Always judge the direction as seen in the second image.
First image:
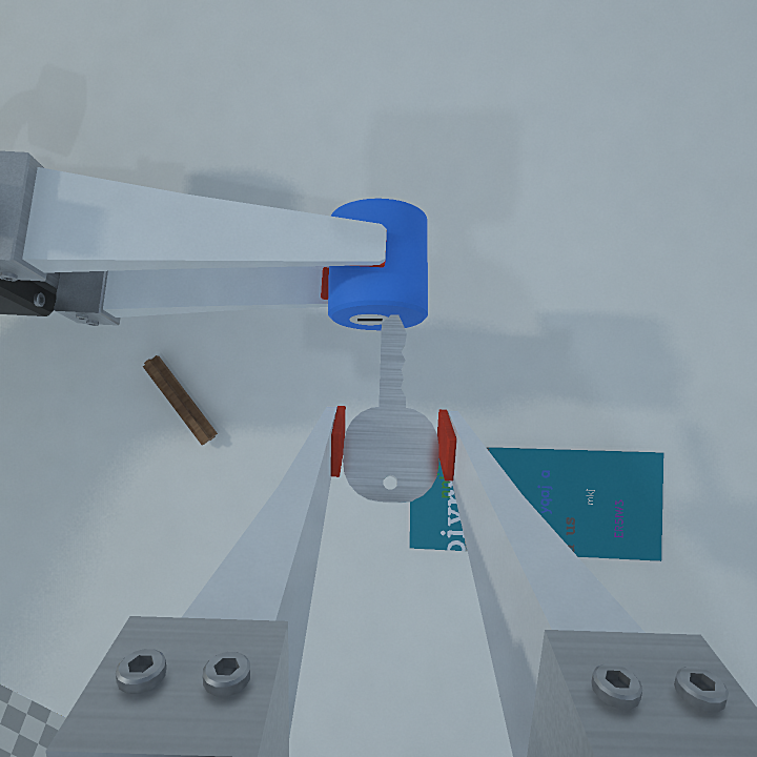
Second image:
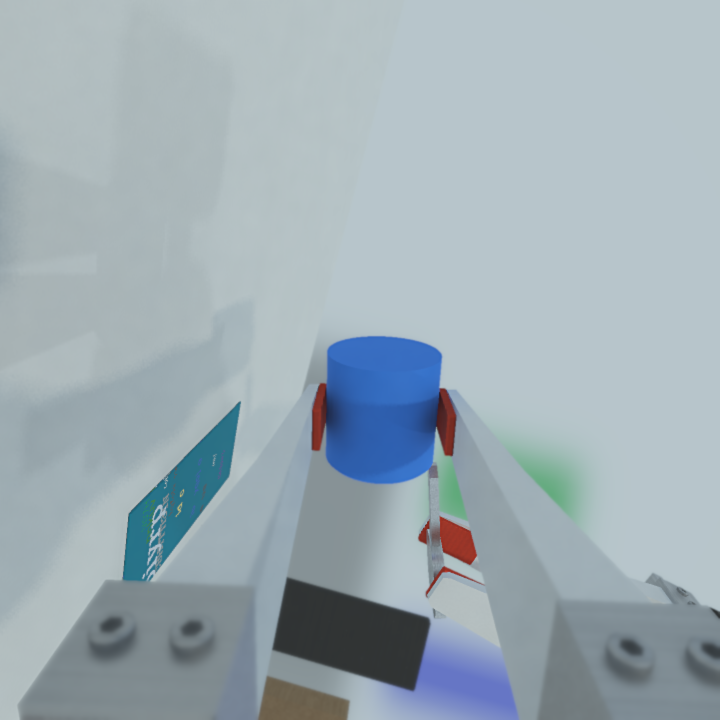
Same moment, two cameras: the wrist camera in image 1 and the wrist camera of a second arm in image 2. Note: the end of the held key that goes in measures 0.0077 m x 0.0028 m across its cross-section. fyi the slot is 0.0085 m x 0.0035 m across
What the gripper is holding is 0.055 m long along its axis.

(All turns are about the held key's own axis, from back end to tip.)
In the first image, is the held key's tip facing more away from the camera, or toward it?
away
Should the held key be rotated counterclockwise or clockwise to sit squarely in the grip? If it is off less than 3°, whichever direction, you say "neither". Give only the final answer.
neither
